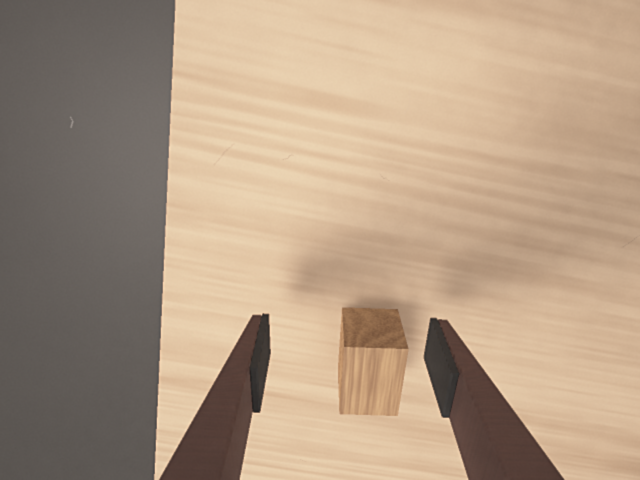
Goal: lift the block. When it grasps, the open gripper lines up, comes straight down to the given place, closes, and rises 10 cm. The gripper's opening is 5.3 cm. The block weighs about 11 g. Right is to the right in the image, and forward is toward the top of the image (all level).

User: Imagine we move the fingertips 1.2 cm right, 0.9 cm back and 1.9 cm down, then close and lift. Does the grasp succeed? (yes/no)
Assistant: yes

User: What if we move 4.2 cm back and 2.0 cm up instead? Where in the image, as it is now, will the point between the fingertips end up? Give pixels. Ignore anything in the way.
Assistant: (347, 471)

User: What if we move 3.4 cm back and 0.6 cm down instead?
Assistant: (344, 395)

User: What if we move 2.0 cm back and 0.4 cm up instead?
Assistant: (347, 387)

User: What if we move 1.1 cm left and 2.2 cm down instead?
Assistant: (316, 297)

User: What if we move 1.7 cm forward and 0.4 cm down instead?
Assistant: (349, 287)
